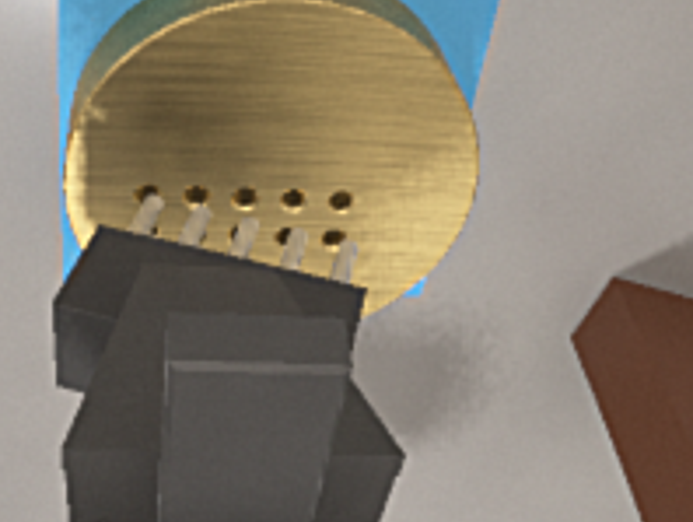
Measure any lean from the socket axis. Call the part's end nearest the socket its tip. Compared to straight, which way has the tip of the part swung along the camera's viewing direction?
Away from the camera

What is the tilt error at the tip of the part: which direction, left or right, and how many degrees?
Right, 18.5°
